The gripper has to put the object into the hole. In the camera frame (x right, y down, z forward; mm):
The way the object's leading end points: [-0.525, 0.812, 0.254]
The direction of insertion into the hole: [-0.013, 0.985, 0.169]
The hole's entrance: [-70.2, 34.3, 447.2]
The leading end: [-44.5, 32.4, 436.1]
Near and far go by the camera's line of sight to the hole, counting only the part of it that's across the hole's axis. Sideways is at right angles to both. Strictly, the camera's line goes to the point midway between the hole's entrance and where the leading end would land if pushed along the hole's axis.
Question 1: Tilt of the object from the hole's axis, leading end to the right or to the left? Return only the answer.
left
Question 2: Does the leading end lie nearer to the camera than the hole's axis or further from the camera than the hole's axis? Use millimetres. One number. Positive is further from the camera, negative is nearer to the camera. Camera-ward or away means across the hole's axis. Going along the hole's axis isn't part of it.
-13.9
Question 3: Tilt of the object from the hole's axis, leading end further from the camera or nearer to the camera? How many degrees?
further, 12°
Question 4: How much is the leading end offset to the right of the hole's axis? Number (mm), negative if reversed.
24.1
